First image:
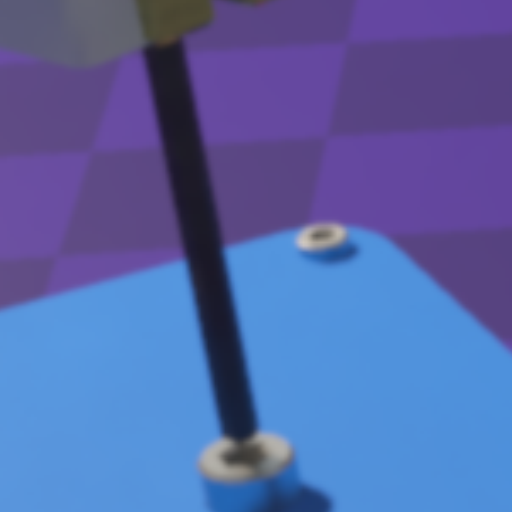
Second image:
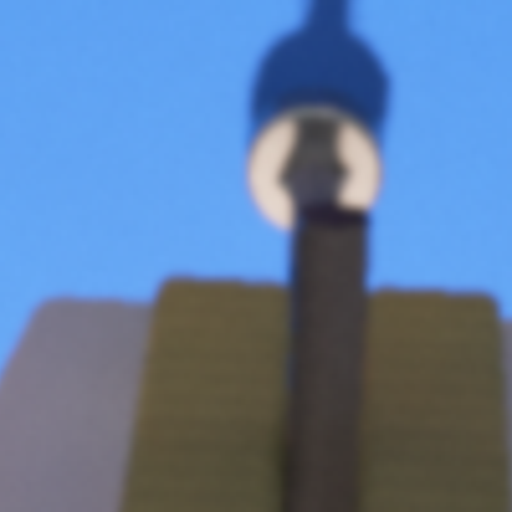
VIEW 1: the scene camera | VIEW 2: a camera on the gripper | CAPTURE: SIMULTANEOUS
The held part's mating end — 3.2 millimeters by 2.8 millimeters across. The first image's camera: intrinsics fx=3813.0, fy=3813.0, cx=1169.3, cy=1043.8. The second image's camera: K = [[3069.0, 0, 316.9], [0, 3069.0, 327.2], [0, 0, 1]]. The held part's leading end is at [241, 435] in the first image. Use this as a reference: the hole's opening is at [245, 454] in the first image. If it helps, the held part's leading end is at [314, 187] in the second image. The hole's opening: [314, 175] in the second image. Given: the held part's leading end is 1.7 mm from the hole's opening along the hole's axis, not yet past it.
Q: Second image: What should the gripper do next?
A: Roll the held part 20° clockwise, as seen from its rear end. Then slide it straight in.
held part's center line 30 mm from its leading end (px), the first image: [171, 85]
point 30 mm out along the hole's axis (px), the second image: [314, 393]
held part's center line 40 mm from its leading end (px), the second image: [314, 503]
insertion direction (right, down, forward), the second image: [0.00, -0.39, 0.92]
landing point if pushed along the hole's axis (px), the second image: [314, 176]
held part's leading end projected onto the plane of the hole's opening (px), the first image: [245, 454]
